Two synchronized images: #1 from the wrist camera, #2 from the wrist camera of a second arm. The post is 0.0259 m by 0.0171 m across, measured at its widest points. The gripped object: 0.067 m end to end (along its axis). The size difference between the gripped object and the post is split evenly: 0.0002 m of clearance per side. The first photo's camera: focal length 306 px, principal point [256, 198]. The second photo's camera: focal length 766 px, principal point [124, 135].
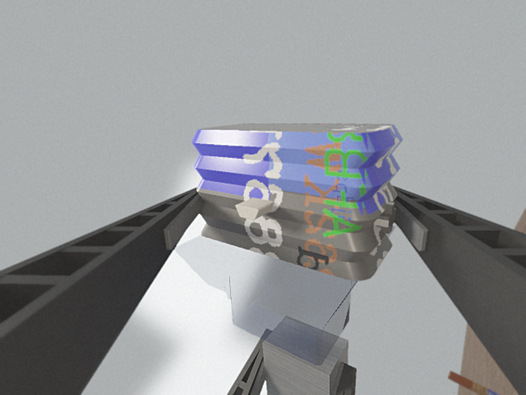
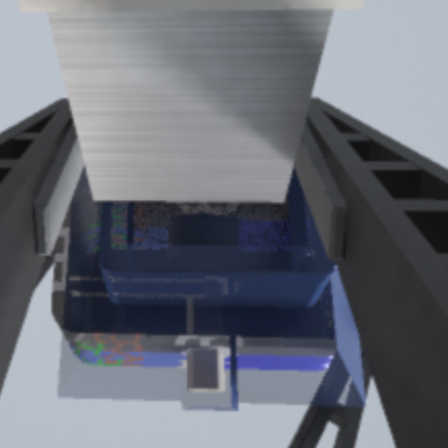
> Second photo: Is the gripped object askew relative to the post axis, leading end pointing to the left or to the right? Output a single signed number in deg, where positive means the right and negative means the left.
1
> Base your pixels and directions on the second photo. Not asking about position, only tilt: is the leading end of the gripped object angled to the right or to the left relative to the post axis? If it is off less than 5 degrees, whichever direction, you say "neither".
neither
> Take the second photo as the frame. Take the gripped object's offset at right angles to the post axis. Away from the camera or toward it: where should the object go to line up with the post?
Away from it
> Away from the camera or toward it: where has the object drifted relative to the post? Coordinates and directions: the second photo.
Toward it
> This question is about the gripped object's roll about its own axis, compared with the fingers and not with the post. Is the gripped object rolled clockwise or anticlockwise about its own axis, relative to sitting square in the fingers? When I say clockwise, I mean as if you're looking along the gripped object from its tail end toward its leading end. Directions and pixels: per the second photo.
Clockwise
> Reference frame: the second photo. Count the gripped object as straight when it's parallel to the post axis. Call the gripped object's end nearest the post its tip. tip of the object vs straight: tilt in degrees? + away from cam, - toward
-3°
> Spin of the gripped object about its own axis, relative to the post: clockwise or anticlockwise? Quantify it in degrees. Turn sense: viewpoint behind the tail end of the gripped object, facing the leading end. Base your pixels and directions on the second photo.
0 degrees
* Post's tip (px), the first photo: [305, 341]
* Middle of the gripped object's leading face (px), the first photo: [290, 321]
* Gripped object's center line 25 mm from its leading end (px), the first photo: [290, 258]
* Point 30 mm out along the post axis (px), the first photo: [302, 269]
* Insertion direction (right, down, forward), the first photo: [0.08, 0.94, 0.32]
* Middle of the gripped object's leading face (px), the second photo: [215, 190]
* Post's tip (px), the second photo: [188, 146]
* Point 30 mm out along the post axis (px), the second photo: [187, 228]
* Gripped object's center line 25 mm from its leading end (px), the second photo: [209, 245]
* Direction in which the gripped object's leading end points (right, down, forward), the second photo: [-0.06, -0.46, -0.89]
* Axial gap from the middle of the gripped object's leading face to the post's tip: 9 mm
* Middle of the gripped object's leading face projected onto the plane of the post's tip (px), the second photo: [217, 162]
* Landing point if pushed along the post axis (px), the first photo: [291, 341]
